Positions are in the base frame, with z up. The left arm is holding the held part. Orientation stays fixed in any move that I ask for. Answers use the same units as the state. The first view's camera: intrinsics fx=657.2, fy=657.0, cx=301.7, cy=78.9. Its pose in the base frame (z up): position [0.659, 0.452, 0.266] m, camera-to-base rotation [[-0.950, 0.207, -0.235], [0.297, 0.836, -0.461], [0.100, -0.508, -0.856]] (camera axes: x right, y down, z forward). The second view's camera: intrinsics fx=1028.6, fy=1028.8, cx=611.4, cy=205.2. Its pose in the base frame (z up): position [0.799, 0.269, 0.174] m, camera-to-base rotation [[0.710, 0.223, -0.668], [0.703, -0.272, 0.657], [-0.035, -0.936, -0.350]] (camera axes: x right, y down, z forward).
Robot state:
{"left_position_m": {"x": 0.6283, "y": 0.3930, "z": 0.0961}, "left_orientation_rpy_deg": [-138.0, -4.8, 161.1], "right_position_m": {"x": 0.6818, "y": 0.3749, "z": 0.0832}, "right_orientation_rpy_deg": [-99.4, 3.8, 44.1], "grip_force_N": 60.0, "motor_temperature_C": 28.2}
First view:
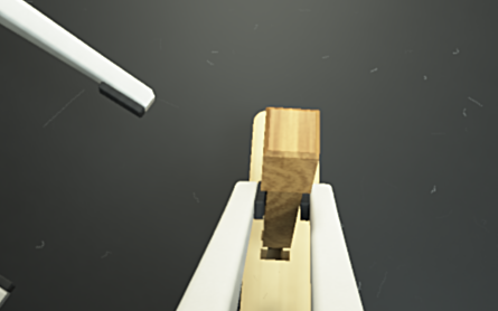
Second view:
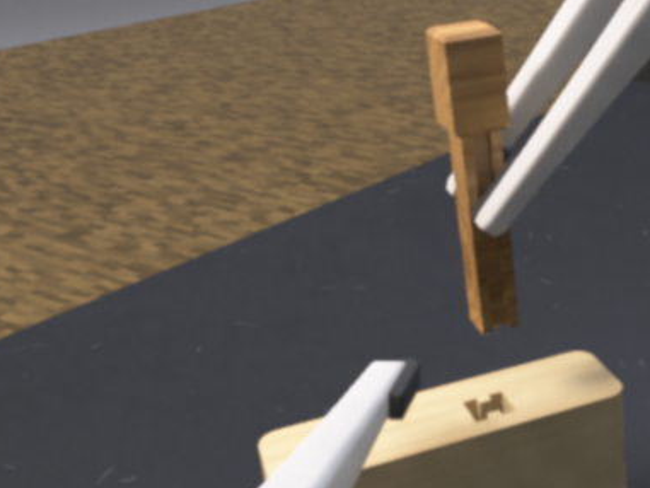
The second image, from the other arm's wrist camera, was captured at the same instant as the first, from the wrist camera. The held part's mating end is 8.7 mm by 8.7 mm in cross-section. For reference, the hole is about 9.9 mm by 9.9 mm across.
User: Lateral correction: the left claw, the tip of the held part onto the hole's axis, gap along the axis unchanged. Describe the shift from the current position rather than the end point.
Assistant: {"x": -0.0017, "y": -0.0024, "z": 0.0000}
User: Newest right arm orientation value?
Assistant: [-99.4, 3.8, 44.1]
